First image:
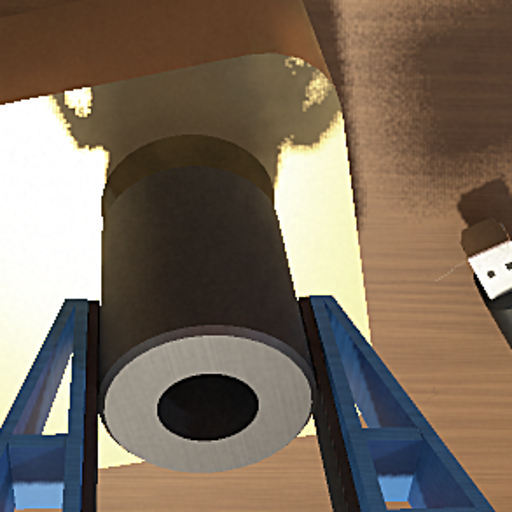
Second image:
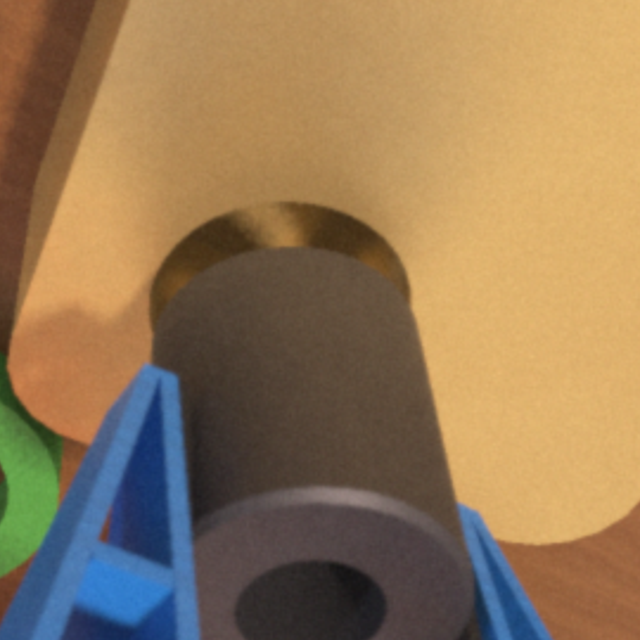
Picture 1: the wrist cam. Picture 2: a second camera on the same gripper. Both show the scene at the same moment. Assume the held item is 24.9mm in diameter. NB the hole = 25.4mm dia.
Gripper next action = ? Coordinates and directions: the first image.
It's lined up and straight, so slide it straight in.

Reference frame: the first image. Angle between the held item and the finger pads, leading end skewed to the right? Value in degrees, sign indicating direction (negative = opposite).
0
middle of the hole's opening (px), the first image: (187, 206)
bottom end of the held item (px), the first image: (190, 238)
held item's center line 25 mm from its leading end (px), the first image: (205, 379)
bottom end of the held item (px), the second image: (285, 354)
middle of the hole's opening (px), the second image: (279, 309)
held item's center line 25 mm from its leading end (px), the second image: (306, 568)
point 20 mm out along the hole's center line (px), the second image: (294, 459)
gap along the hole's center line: 6.8 mm
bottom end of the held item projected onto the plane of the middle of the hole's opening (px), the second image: (280, 307)
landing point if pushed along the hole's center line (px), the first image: (187, 207)
